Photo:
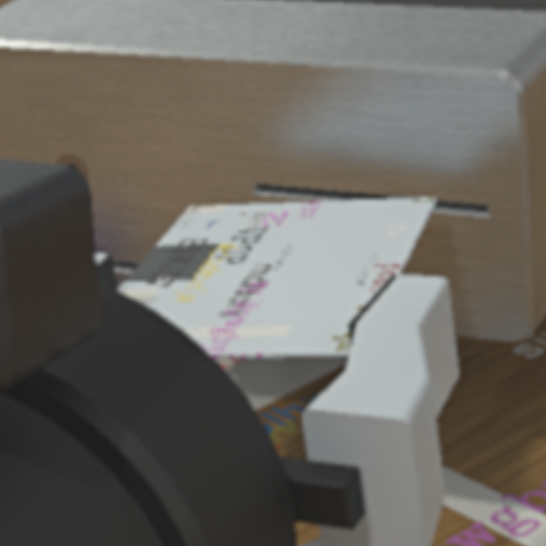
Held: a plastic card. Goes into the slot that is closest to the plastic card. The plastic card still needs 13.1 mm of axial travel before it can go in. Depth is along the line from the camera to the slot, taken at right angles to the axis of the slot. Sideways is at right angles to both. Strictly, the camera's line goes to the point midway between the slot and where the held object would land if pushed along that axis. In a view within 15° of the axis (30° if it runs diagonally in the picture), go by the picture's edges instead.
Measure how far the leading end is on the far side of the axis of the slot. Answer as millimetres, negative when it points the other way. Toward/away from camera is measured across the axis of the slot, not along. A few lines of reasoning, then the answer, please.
Leading end at [311, 203], slot at [366, 199]
Gap along the axis ≈ 13.1 mm
Pushed straight in, it lands at [336, 180]
Its miss has a component of 8.7 px away from the camera
Scale that way ≈ 3.81 px/mm
Offset = 8.7 / 3.81 = 2.3 mm
So: 2.3

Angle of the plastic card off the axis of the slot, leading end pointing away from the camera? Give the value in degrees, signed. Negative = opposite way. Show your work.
If it were straight, the plastic card would be seen about 35° from end-on
It's seen about 22° from end-on
Its back end leans 35 - 22 = 13° towards the camera, so its leading end points away from the camera
So: 13

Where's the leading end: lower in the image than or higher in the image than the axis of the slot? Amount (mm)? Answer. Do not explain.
Higher, 7.7 mm

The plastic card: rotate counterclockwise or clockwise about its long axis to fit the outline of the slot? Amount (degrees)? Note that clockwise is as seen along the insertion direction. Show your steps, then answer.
Across its leading end, its midline runs from [196, 208] to [429, 199]
Matched to the slot, that would run from [196, 202] to [430, 204]
So it's rolled about 3° counterclockwise
So: Clockwise, 3°

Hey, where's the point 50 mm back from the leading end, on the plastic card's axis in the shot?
[256, 284]

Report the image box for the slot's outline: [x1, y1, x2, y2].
[256, 185, 483, 214]

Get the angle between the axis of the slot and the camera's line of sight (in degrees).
34°

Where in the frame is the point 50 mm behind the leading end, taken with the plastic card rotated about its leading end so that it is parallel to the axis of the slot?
[203, 306]
